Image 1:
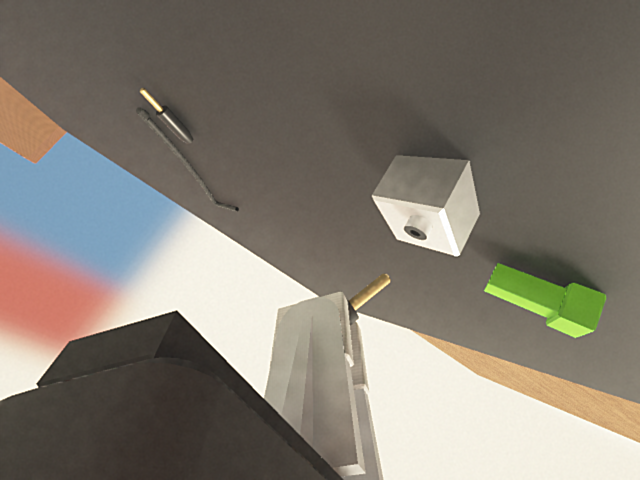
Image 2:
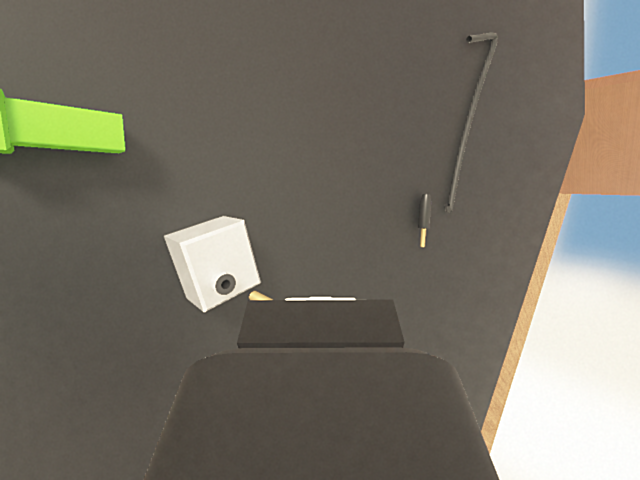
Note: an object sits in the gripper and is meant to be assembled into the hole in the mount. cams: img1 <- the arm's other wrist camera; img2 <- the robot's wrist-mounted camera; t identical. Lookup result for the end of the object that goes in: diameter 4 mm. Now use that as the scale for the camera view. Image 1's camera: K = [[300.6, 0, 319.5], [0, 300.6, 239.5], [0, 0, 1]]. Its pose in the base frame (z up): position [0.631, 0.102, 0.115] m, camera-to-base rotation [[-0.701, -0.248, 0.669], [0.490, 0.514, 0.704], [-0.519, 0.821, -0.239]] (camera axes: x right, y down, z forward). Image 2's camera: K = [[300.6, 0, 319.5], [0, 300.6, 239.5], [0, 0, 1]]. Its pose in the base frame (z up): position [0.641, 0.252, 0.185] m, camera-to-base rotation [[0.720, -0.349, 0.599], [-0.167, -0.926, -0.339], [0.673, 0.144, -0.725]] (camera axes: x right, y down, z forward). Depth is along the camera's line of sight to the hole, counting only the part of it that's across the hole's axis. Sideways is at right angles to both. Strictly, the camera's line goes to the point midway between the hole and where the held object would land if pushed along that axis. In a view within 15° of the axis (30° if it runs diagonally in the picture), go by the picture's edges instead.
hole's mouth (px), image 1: (415, 233)
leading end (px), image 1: (387, 276)
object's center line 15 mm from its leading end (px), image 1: (356, 301)
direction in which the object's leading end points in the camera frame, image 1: [0.79, -0.56, 0.25]
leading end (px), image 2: (252, 295)
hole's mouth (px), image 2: (225, 284)
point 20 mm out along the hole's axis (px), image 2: (249, 297)
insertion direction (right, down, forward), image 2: [-0.67, -0.14, 0.73]
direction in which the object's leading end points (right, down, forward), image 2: [-0.85, -0.31, 0.43]
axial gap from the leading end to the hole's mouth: 19.8 mm
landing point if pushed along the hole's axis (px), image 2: (228, 282)
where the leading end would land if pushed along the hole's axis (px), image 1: (411, 232)

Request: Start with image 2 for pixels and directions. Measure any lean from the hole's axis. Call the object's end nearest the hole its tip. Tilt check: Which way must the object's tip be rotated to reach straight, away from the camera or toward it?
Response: The tip must be rotated 21.9° away from the camera.
